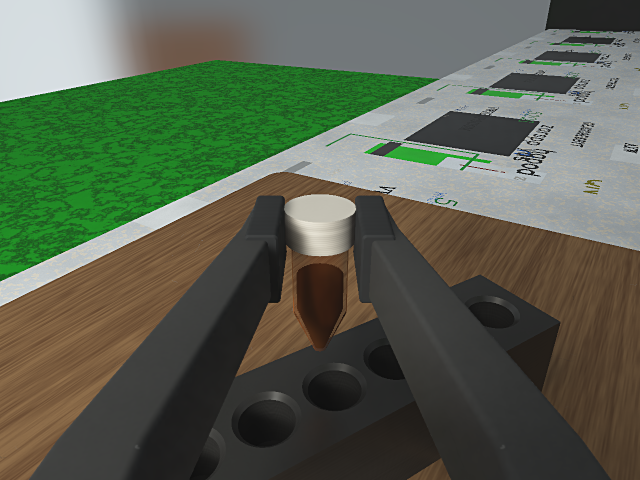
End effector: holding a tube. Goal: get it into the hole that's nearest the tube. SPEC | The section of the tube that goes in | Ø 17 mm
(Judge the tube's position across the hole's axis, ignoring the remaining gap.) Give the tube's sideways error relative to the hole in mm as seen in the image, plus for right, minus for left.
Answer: -4.7 mm
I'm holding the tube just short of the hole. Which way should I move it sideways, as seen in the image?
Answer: Right.
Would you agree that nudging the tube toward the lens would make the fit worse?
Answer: No
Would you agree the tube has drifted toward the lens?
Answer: No
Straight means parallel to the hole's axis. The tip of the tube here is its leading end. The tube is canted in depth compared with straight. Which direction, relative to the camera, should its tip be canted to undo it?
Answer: Away from the camera
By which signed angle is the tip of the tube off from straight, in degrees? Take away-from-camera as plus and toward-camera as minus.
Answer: -2°
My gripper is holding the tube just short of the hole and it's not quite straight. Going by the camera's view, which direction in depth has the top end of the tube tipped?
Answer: Away from the camera
